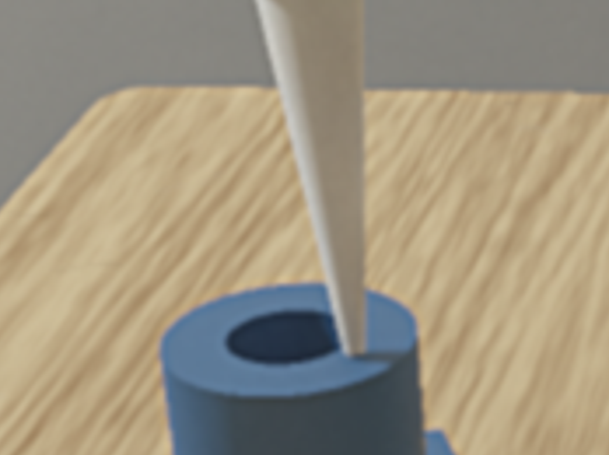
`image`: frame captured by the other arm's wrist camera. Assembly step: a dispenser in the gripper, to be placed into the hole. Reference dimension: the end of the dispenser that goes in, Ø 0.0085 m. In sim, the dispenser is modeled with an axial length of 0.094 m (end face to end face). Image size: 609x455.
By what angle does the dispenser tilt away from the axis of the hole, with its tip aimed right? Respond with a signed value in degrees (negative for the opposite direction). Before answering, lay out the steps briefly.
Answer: Tip at (355, 351)
20 mm back along its center line: (323, 92)
If it were straight, that would be at (334, 105)
The difference has a component of 10.0 px left
At about 13.46 px/mm, that's 10.0 / 13.46 = 0.7 mm
Its back end leans asin(0.7 / 20) = 2° that way, so its tip points right
Answer: +2
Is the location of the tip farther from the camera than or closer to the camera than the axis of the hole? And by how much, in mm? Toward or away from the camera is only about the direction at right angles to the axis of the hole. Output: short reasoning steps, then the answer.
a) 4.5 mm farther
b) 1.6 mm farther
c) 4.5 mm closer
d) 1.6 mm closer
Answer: Tip at (355, 351), hole at (288, 336)
Gap along the axis ≈ 0.3 mm
Pushed straight in, it lands at (355, 355)
Its miss has a component of 24.6 px closer to the camera
Scale that way ≈ 5.51 px/mm
Offset = 24.6 / 5.51 = 4.5 mm
Answer: c
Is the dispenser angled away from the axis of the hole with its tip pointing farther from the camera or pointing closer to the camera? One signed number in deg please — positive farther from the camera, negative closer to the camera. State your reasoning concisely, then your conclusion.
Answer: If it were straight, the dispenser would be seen about 64° from end-on
It's seen about 76° from end-on
Its back end leans 76 - 64 = 12° farther from the camera, so its tip points closer to the camera
Answer: -12
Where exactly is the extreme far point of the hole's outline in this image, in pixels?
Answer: (286, 310)
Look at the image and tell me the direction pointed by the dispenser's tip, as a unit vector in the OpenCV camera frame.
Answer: [0.12, 0.93, 0.35]
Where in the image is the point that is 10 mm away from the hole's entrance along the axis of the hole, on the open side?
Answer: (276, 219)
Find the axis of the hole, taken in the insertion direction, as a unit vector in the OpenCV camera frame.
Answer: [0.08, 0.84, 0.53]
